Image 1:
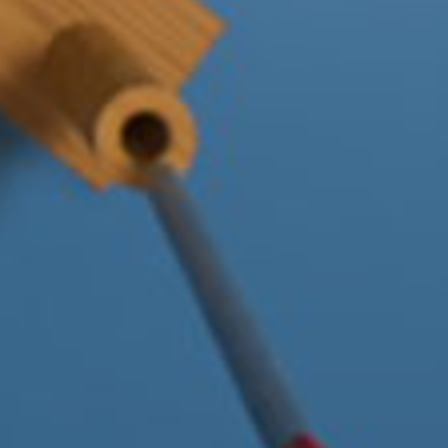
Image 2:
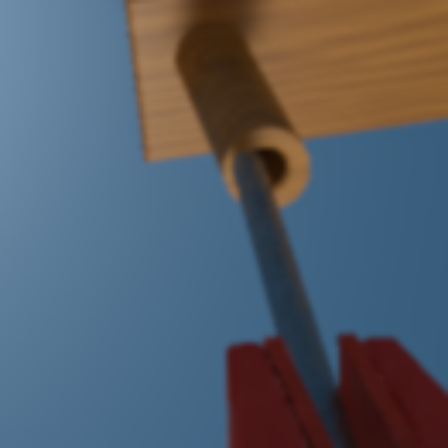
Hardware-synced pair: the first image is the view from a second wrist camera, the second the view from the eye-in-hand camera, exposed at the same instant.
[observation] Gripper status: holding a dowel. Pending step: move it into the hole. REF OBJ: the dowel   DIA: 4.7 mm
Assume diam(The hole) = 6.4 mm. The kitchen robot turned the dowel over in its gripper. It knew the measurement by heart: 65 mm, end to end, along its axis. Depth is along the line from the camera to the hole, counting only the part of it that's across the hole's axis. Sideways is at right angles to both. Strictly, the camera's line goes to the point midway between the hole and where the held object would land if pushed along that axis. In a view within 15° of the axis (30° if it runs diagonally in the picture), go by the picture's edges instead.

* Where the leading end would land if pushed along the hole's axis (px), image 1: [154, 170]

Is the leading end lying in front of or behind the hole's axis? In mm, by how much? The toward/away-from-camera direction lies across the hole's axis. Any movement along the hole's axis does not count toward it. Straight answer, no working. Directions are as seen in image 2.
In front, 3 mm

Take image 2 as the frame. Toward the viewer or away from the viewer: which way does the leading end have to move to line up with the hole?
Away
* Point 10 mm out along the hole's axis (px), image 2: [288, 213]
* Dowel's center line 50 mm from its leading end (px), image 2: [313, 385]
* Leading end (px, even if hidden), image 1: [159, 176]

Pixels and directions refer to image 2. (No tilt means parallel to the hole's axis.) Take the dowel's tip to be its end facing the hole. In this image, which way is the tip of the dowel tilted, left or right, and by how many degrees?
Right, 4 degrees

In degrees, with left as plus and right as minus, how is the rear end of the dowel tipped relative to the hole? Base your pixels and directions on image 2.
+4°
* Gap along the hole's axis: 2 mm
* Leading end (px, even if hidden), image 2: [247, 167]

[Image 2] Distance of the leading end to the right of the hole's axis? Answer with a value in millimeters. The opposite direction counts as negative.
-2

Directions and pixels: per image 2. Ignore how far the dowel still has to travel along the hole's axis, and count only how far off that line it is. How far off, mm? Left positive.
2 mm
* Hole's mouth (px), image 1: [145, 138]

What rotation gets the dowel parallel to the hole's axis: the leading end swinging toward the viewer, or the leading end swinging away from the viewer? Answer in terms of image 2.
Toward

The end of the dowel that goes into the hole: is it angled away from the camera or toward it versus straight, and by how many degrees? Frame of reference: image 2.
Away from the camera, 12°
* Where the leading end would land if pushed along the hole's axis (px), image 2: [243, 157]
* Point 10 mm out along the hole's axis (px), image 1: [169, 167]
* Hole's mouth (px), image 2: [267, 169]

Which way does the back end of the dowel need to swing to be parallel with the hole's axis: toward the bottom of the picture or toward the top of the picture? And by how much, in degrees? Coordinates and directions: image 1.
Up, 12°

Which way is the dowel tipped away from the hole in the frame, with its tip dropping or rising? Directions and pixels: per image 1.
rising
